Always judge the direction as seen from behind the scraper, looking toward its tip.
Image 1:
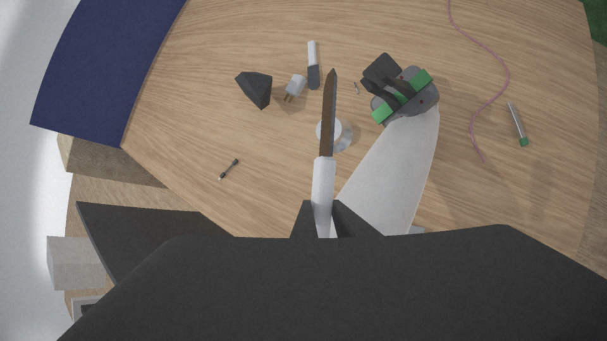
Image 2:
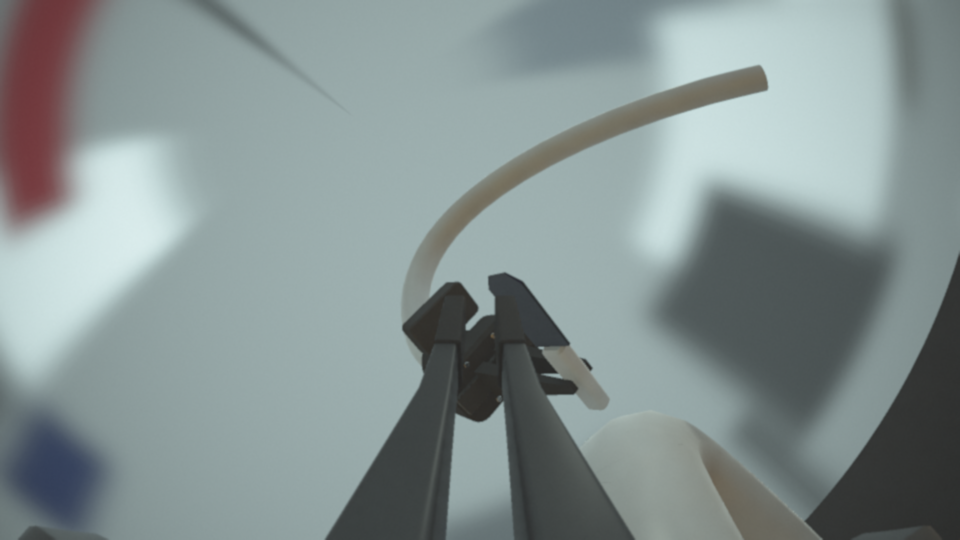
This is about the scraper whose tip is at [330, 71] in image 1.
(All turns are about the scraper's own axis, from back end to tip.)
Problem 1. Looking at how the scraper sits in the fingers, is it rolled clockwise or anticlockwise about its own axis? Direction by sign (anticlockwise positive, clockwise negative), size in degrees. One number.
-10
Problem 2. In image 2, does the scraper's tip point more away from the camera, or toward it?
Toward
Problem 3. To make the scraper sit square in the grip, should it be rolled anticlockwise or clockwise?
Anticlockwise
